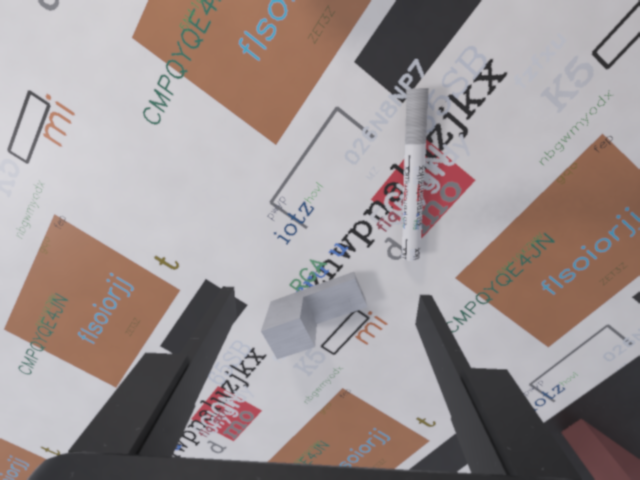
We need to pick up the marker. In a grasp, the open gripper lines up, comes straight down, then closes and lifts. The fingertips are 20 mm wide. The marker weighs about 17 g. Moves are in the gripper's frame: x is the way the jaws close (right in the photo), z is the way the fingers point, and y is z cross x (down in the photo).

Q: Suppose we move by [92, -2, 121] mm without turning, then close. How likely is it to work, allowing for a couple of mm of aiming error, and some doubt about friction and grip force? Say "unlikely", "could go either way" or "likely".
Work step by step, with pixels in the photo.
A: Open fingertips: [373, 231] and [487, 236]
Their height above the table: 3 mm
Way in: clear.
The fingers overlap it by 13 mm from their tips.
Width at the pads: 22 mm
Once gripped, the pads press on it head-on.
Weight: about 17 g
Center of mass: [413, 180], 49 mm horizontally from the middle of where it's gripped
The pads can hold that.
Answer: likely
